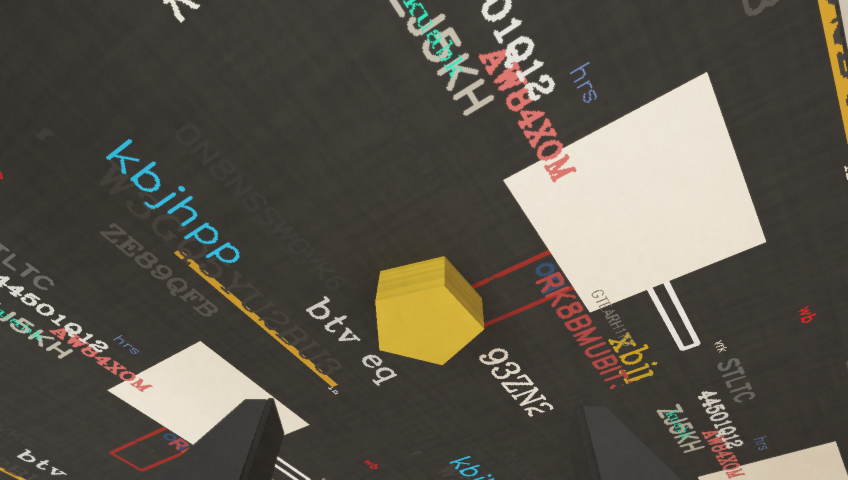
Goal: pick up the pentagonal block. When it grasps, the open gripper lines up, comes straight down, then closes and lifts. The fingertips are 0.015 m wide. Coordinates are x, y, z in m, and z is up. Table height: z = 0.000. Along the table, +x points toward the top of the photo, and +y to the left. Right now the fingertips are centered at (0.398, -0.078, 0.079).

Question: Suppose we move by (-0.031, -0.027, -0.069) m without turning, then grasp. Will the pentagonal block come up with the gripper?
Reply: No
